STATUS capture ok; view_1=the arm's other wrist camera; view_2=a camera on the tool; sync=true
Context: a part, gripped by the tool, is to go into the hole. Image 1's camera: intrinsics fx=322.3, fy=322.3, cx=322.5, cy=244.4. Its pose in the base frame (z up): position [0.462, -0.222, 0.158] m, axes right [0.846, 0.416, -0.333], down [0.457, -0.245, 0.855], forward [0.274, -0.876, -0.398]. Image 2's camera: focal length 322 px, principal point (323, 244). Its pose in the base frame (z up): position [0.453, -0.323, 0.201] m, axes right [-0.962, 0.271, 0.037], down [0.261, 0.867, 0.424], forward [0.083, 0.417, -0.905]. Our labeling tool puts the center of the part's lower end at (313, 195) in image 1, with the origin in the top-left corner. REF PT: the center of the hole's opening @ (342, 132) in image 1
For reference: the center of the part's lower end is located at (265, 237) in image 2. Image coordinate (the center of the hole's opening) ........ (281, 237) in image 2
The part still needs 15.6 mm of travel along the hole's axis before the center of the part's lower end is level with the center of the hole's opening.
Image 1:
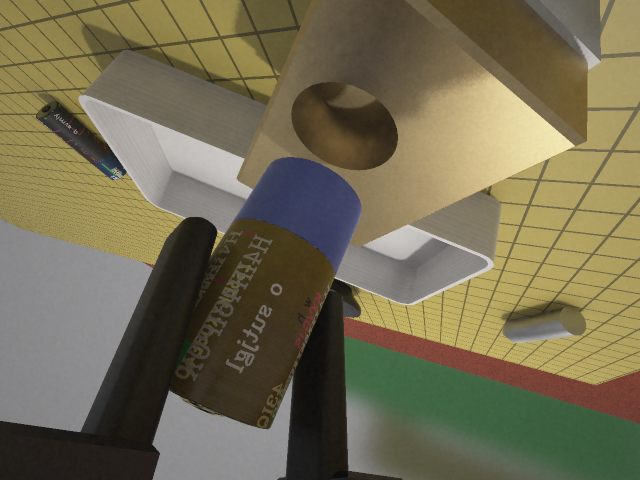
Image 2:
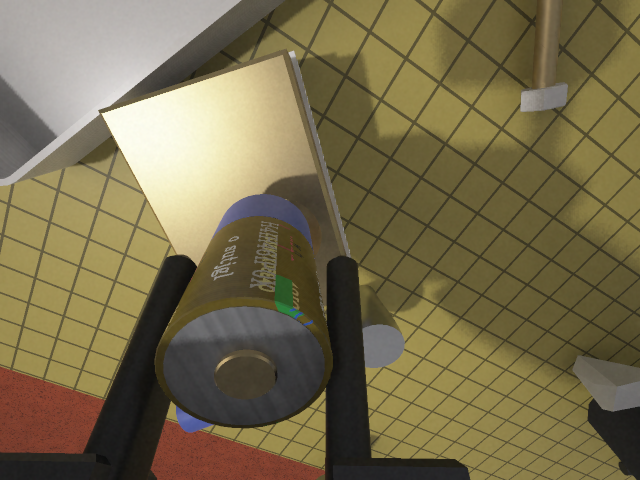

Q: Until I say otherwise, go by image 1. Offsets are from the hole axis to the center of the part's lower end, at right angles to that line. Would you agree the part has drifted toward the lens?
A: No

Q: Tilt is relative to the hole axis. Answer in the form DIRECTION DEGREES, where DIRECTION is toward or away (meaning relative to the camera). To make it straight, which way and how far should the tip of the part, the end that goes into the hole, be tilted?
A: toward 2

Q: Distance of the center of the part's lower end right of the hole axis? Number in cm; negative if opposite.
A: -0.05

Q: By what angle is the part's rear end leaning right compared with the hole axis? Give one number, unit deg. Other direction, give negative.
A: -4

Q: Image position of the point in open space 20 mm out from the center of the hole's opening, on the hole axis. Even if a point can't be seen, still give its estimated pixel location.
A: (315, 196)

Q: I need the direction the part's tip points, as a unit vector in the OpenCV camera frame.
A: [0.38, -0.82, 0.43]

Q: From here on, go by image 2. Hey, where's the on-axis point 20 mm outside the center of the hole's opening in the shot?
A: (275, 265)

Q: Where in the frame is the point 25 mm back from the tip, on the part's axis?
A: (258, 283)

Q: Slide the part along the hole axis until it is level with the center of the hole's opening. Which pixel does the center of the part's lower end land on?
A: (271, 218)

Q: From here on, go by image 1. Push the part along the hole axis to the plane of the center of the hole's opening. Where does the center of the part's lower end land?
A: (333, 149)
